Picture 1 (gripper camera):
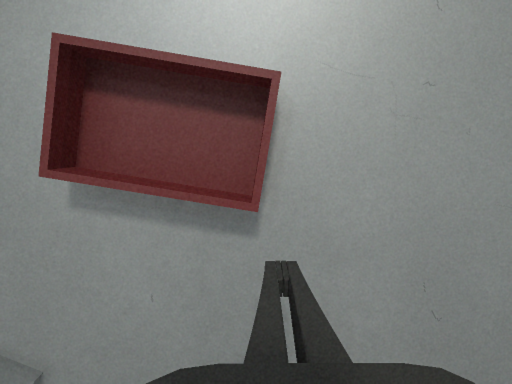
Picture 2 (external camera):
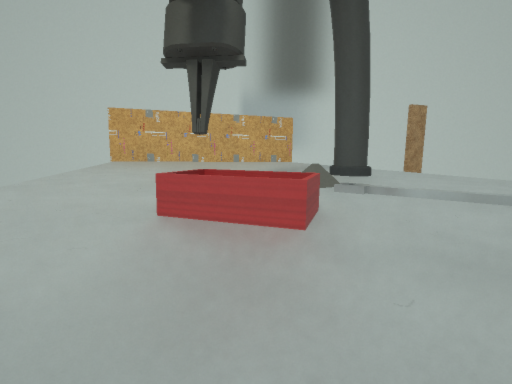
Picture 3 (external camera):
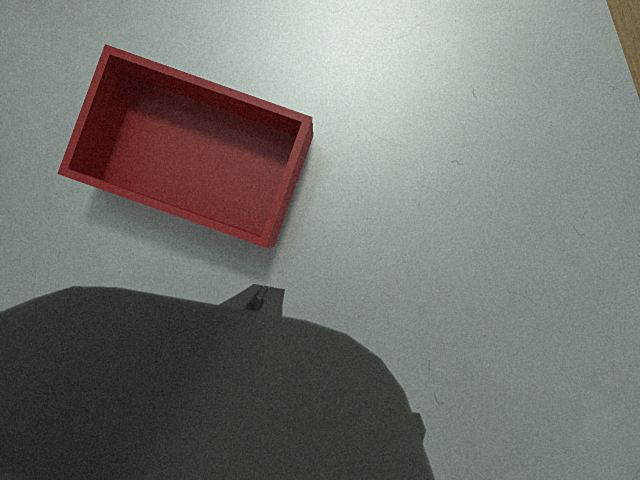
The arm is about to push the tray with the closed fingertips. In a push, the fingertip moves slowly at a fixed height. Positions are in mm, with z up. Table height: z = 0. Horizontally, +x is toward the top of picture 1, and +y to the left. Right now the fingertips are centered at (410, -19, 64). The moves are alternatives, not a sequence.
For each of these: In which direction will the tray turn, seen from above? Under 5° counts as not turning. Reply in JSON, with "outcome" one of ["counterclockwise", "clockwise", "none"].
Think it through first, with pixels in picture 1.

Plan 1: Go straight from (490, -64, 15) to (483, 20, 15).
Center of mass: (167, 127)
Path: (362, 88) to (201, 101)
Looking along the push, its line passes 11 mm right of the center of mass.
Pushing on the right turns it counterclockwise.
Answer: {"outcome": "counterclockwise"}

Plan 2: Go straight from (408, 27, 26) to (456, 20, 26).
Center of mass: (167, 127)
Path: (185, 247) to (199, 154)
Looking along the push, its line passes 21 mm right of the center of mass.
Pushing on the right turns it counterclockwise.
Answer: {"outcome": "counterclockwise"}

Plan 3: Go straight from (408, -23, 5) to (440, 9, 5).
Center of mass: (167, 127)
Path: (281, 239) to (224, 182)
Looking along the push, its line passes 1 mm left of the center of mass.
The fingertip meets that side 54° from head-on, so it slides along it, and the force ends up right of the center of mass.
That turns it counterclockwise.
Answer: {"outcome": "counterclockwise"}
